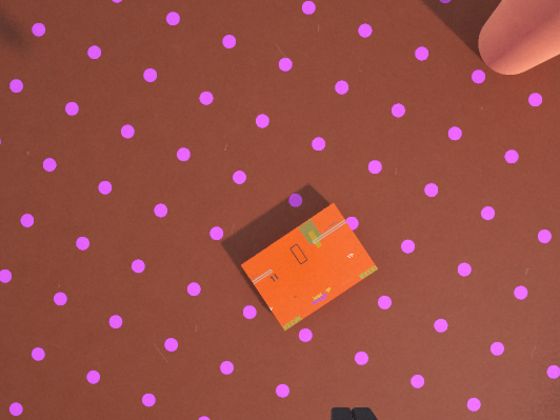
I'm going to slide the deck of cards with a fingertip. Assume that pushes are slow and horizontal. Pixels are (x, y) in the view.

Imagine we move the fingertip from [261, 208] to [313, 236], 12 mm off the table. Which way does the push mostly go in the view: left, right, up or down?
right

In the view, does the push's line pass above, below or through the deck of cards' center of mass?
Above it

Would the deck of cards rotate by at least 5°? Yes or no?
Yes
